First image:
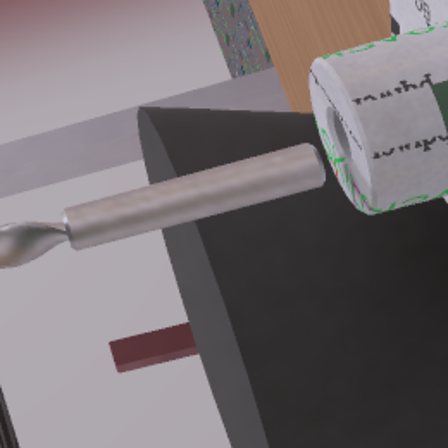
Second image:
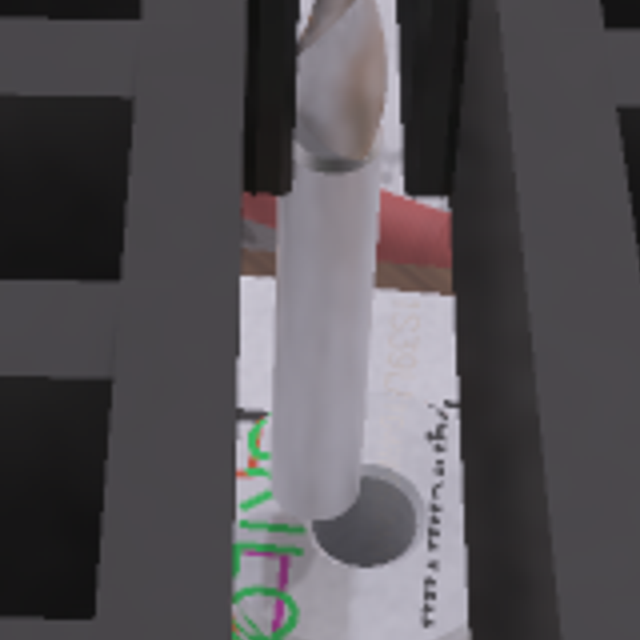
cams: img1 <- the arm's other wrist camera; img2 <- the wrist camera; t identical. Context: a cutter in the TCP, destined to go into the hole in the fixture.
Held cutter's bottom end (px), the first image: (318, 163)
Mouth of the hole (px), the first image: (338, 136)
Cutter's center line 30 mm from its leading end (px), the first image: (39, 237)
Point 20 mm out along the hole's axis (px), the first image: (146, 188)
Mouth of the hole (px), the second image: (364, 515)
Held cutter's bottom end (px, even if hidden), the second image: (314, 487)
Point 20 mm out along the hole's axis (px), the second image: (382, 263)
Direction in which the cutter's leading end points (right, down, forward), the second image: [-0.03, 0.80, 0.60]
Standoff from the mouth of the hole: 2.4 mm
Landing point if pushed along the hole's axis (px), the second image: (313, 514)
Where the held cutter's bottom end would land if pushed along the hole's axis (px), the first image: (341, 157)

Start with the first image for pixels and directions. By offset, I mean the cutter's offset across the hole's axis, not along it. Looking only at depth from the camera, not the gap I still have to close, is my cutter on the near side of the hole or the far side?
It's on the far side.

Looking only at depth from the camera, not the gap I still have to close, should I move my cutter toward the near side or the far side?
Toward the near side.

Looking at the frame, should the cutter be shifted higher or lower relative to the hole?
Higher

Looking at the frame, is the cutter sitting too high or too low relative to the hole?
Too low
